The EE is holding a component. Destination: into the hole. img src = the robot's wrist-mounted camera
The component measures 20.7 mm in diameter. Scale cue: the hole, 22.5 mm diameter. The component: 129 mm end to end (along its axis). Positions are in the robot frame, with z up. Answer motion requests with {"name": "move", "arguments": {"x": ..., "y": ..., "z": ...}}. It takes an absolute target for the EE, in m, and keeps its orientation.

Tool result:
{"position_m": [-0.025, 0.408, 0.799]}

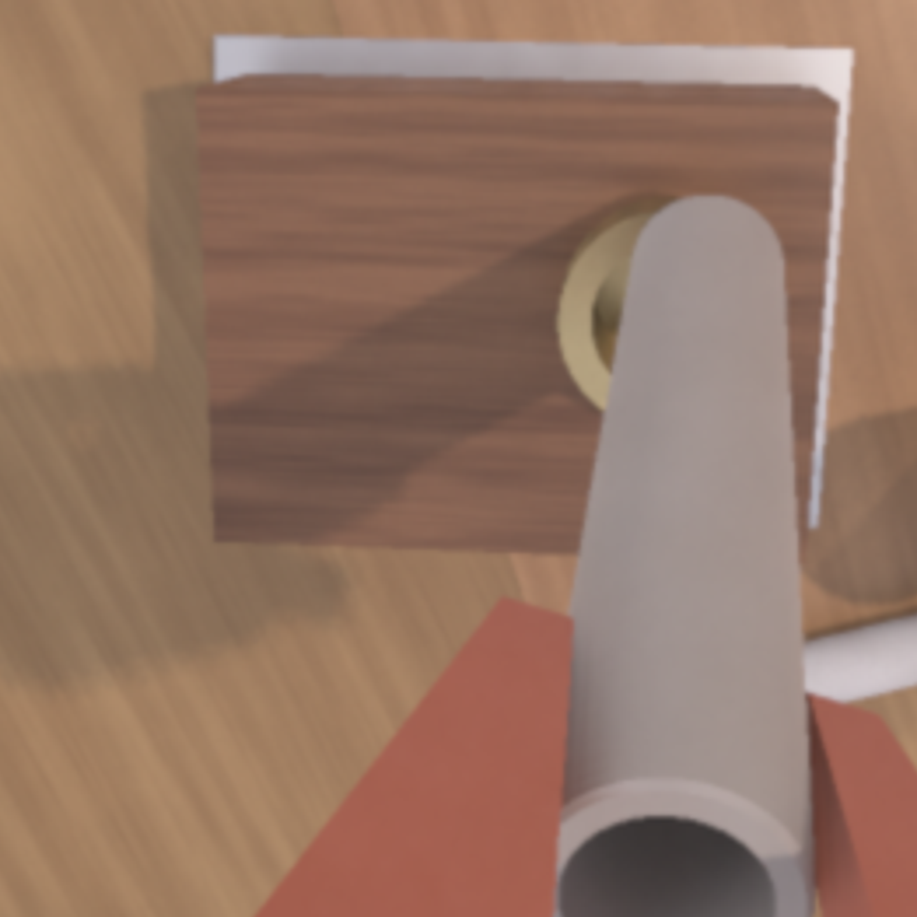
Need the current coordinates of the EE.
[-0.025, 0.408, 0.799]
